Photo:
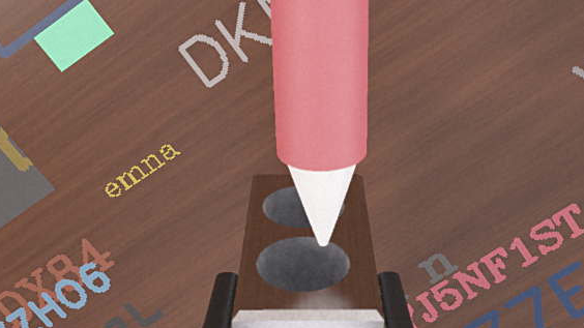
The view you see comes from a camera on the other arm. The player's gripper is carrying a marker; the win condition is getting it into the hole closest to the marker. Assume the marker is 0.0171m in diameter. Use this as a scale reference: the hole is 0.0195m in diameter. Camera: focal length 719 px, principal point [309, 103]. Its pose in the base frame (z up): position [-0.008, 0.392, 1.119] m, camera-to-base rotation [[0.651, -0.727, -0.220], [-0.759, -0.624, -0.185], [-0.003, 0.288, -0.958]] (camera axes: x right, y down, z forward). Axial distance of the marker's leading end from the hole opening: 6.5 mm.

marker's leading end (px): [323, 243]
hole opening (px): [303, 262]
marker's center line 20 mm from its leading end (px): [321, 155]
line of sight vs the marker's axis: 56°
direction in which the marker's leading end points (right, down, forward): [0.02, 0.92, 0.40]
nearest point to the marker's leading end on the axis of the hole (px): [302, 236]
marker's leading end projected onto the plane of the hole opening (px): [323, 270]
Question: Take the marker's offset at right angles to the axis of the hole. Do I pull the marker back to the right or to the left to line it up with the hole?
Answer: left
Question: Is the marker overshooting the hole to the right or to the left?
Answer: right
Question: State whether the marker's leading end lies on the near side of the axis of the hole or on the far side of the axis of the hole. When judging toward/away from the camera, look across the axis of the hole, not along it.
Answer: near side
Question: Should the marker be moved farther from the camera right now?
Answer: Yes
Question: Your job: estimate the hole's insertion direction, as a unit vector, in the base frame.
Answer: [-0.75, -0.65, -0.10]
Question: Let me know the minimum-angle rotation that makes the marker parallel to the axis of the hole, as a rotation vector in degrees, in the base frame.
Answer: [0, 1, -1]
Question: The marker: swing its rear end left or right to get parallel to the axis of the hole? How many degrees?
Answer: 1° right
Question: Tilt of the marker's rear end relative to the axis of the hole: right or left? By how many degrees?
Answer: 1° left
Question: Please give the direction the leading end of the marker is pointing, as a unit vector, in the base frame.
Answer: [-0.74, -0.66, -0.12]
